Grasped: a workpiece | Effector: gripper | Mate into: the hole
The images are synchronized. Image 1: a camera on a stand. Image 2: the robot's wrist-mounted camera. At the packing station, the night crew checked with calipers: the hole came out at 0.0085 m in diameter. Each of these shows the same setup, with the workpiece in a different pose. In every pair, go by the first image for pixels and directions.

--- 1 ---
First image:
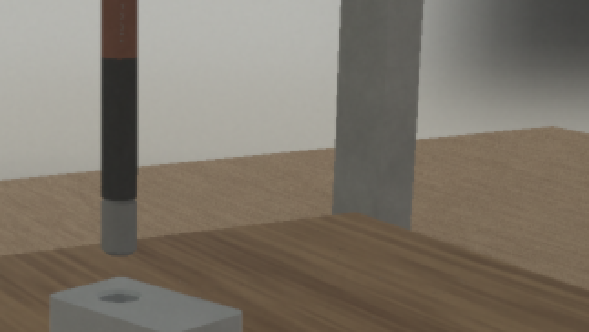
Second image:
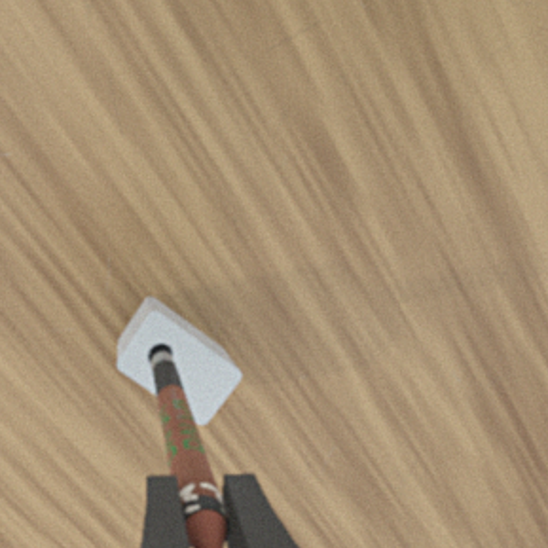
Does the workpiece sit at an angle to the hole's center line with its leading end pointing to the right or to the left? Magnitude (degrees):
0°
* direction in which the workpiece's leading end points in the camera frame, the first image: [0.00, 0.97, 0.25]

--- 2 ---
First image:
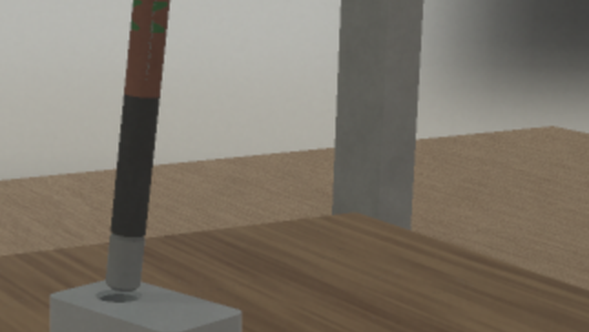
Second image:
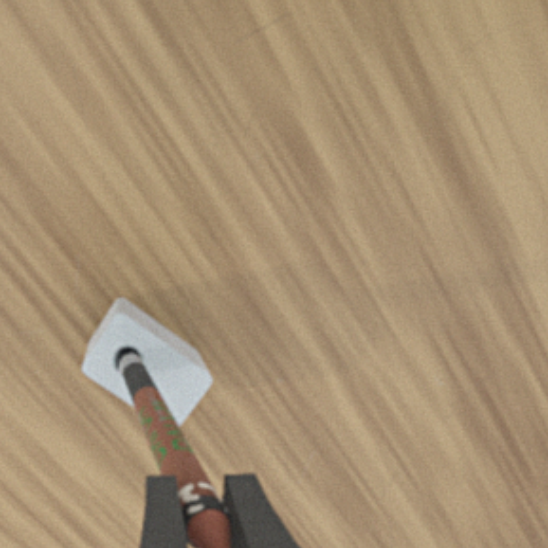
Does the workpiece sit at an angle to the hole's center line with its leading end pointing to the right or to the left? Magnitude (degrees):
left, 5°
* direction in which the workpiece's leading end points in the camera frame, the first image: [-0.09, 0.96, 0.27]

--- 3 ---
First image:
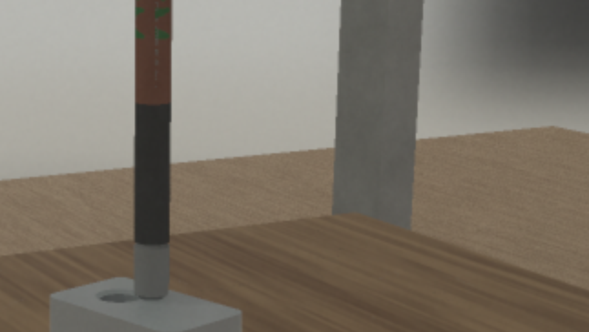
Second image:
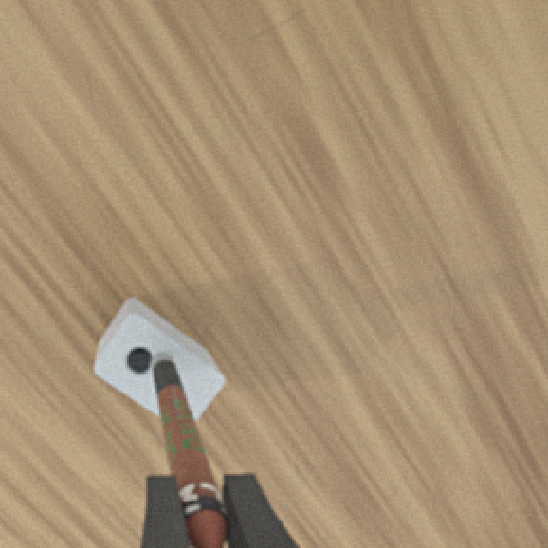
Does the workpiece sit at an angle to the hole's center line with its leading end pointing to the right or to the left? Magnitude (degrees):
0°
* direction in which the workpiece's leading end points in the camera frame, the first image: [0.00, 0.97, 0.25]

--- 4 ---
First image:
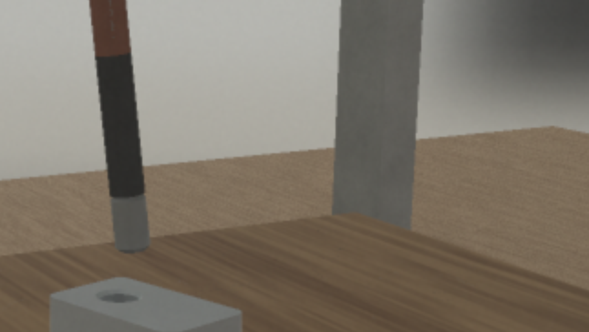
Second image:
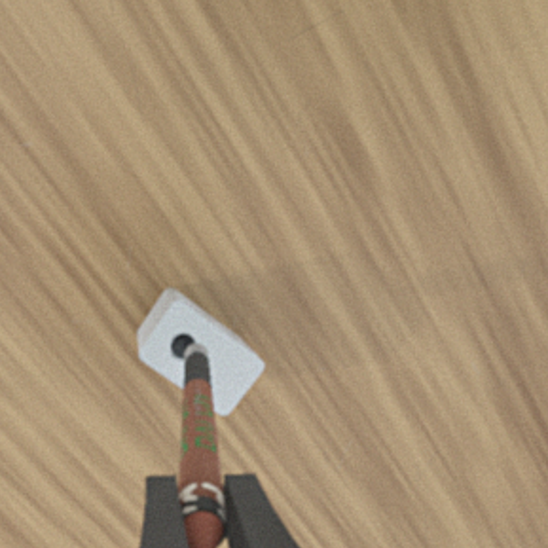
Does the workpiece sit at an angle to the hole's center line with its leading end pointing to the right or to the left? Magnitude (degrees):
right, 6°
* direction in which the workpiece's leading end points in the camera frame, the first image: [0.11, 0.96, 0.26]

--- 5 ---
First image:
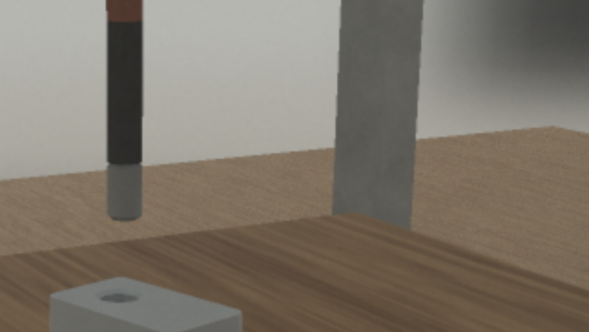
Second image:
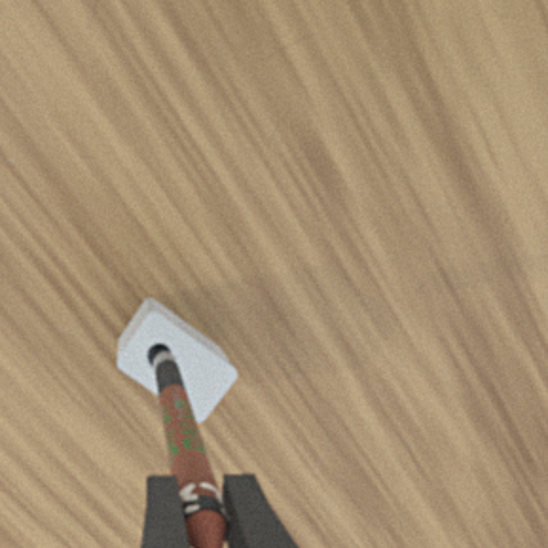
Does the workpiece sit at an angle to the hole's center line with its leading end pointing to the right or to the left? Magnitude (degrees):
0°
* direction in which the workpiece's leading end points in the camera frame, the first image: [0.01, 0.97, 0.25]

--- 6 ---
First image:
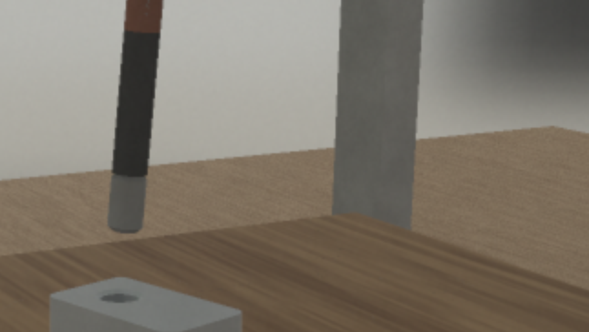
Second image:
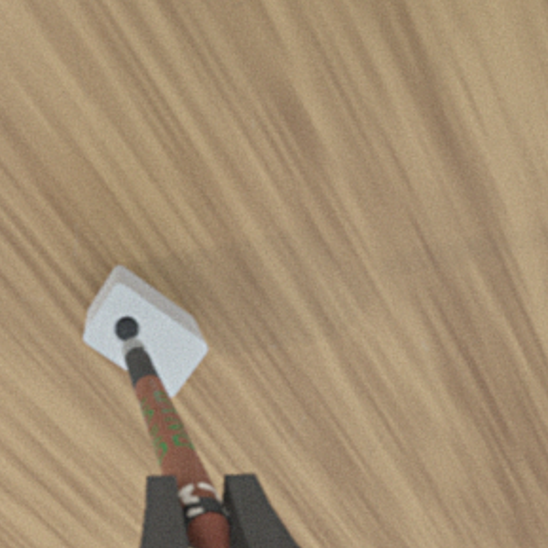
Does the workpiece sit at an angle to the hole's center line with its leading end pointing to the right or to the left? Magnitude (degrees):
left, 5°
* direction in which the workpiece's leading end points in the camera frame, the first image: [-0.08, 0.97, 0.24]
